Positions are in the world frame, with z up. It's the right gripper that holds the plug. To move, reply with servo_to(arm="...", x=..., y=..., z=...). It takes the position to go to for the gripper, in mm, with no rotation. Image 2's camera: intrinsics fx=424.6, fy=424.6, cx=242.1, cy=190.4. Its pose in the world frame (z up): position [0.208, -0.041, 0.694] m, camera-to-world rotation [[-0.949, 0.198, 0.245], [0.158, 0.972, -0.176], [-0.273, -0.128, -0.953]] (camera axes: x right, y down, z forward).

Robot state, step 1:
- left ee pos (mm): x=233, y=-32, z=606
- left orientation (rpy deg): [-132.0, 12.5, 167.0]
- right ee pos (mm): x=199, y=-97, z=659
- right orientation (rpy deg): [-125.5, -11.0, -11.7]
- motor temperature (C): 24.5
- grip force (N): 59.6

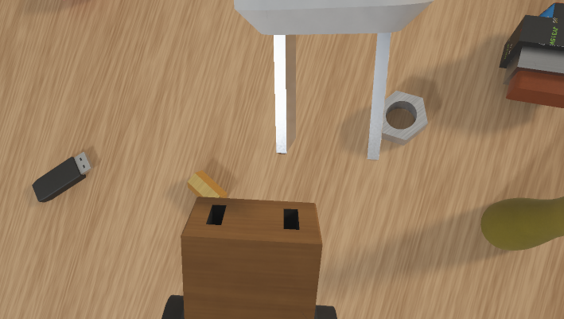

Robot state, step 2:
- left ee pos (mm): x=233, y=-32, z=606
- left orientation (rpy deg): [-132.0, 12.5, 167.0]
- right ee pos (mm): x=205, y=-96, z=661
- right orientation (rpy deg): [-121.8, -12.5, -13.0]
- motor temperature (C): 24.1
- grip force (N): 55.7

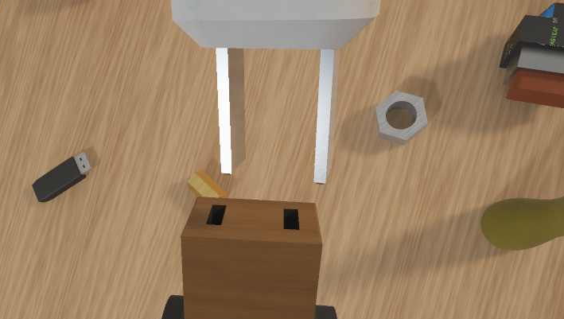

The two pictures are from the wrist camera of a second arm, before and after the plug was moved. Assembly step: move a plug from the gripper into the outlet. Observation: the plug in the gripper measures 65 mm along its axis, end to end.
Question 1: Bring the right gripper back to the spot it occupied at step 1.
servo_to(arm="right", x=199, y=-97, z=659)

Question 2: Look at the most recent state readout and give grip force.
55.7 N
